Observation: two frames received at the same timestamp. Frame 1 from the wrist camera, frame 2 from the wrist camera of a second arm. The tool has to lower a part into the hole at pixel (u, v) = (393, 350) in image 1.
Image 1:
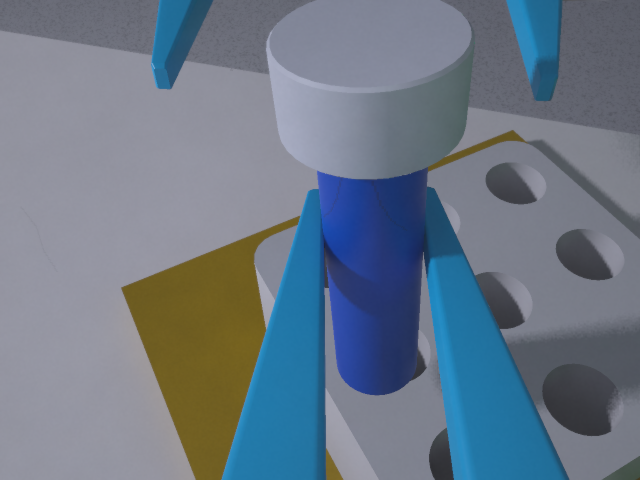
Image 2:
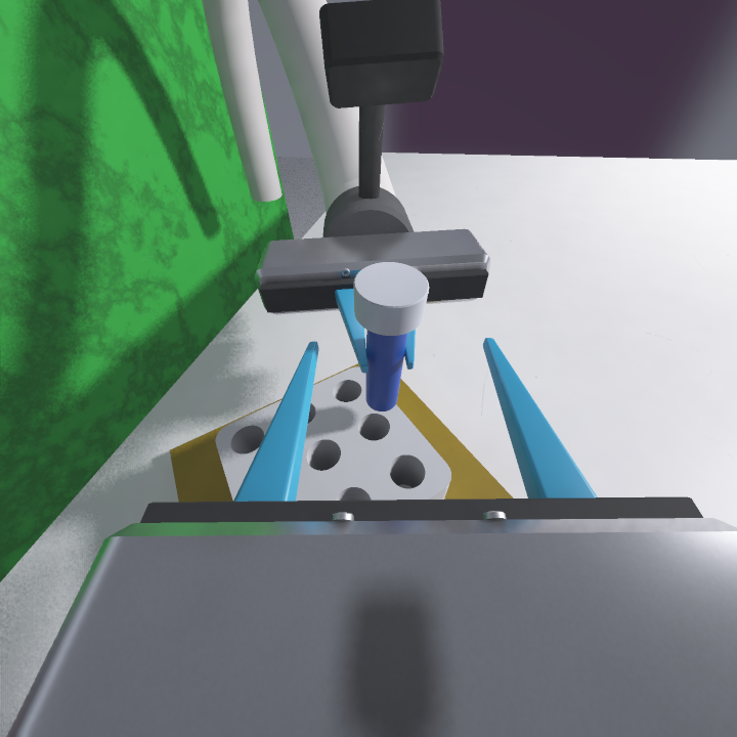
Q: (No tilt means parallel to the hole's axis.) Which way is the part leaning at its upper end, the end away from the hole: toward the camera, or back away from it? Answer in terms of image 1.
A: Back away from it
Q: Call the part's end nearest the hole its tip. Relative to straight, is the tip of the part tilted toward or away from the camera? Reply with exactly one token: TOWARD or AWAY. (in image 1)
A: TOWARD
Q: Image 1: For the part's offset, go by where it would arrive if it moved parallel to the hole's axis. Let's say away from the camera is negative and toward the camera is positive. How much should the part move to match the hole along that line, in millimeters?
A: -10.9 mm
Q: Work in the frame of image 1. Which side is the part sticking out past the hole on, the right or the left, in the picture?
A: left
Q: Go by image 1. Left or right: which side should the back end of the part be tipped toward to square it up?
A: Right
